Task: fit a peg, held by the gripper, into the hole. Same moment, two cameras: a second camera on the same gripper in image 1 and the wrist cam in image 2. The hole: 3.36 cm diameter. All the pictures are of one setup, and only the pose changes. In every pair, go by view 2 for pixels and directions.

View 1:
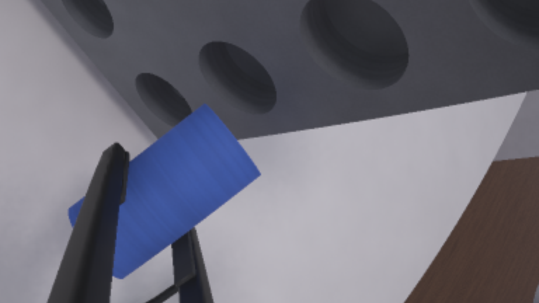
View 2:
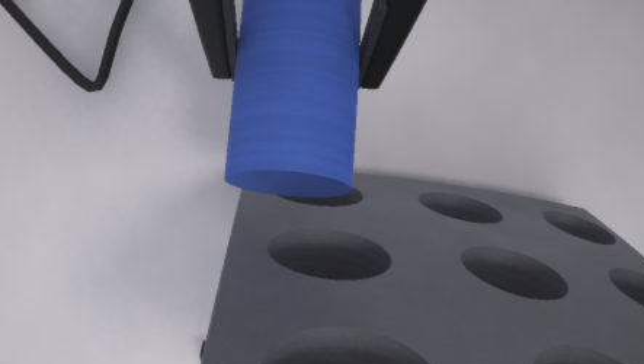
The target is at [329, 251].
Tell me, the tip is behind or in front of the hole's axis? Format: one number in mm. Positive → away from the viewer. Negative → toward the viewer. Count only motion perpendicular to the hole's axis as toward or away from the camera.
-3.6
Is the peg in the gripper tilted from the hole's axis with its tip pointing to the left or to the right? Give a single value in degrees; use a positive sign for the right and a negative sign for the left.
0.3
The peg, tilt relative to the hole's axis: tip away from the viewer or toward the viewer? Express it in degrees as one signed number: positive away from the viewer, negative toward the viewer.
-28.0

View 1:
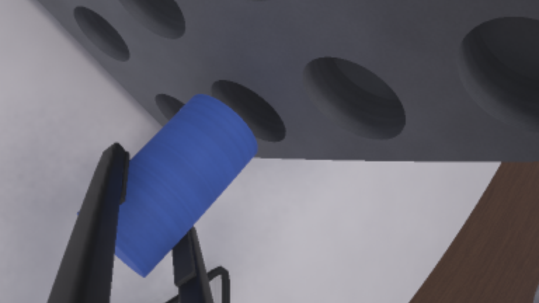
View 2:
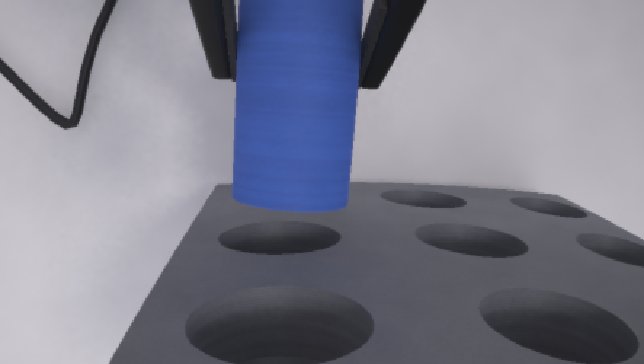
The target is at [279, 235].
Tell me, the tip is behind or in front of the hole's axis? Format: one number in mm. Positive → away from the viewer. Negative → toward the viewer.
2.7
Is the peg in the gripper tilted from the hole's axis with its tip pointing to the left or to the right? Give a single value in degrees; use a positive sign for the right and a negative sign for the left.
-4.7
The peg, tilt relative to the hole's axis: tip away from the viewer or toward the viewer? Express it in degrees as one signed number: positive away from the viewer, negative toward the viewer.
0.1

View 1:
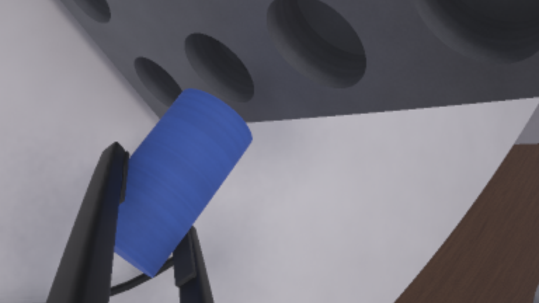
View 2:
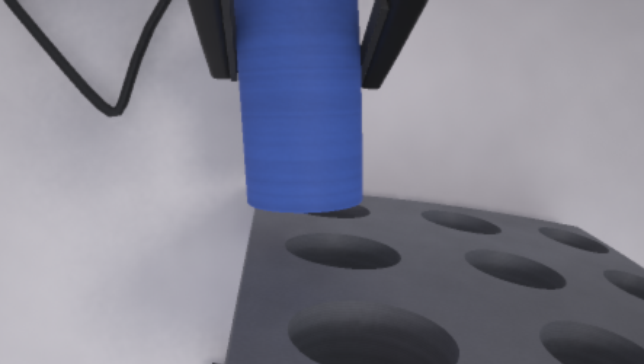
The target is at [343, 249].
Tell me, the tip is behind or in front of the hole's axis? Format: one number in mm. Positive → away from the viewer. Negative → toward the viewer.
-2.6
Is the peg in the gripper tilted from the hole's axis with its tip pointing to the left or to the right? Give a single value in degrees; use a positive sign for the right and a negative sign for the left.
5.7
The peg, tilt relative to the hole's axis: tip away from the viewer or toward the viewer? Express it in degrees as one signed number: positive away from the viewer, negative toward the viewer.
1.6

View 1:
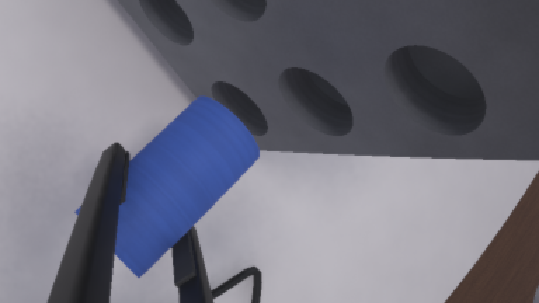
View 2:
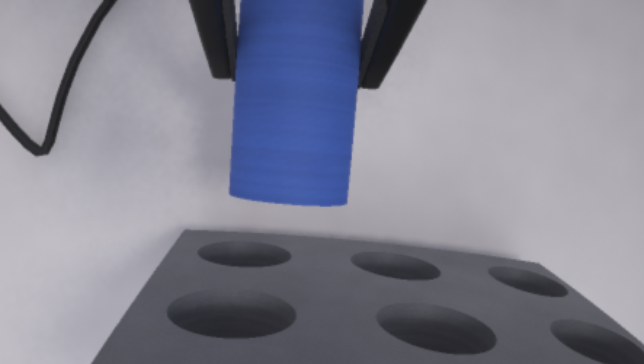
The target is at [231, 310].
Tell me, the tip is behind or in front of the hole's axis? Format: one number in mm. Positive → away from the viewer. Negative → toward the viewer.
14.5
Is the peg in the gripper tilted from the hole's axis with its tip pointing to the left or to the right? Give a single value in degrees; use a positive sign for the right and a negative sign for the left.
-0.6
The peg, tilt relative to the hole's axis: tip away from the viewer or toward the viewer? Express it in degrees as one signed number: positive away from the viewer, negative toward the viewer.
-2.8

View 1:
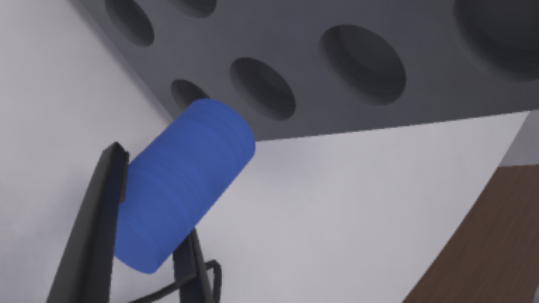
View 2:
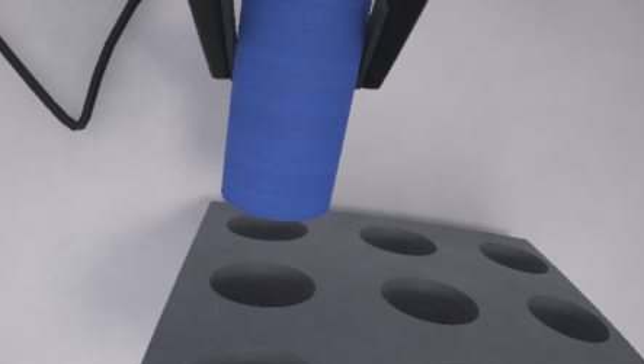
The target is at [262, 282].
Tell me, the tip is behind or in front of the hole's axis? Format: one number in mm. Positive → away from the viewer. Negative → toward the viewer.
-2.1
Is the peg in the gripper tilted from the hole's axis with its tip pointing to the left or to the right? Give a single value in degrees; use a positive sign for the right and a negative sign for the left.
-3.6
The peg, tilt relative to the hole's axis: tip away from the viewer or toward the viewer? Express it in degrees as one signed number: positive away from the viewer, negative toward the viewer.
9.4
